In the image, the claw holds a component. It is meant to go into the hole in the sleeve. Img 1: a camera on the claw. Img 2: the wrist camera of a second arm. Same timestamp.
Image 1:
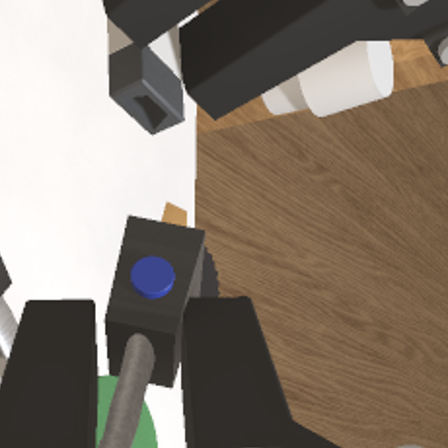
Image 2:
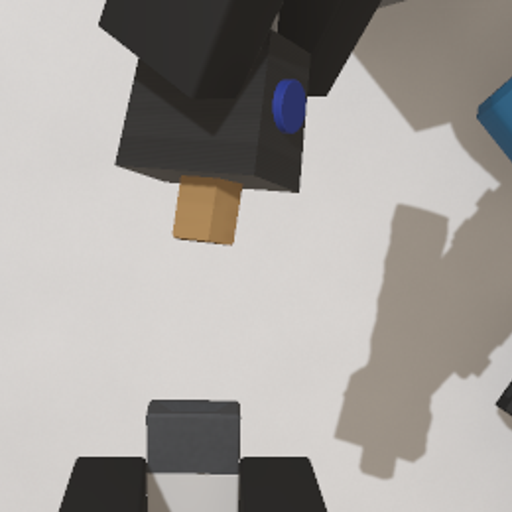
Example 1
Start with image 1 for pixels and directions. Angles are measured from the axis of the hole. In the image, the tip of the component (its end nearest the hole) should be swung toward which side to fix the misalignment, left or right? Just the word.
left

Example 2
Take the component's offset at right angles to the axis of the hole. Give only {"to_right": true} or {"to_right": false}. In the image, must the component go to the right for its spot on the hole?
{"to_right": false}

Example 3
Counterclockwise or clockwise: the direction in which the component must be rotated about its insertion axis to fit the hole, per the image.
counterclockwise

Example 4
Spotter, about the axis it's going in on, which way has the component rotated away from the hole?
Clockwise

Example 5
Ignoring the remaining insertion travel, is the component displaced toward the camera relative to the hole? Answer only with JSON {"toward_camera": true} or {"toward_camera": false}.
{"toward_camera": true}

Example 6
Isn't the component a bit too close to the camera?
Yes

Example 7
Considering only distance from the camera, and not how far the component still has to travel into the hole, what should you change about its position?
Move it farther from the camera
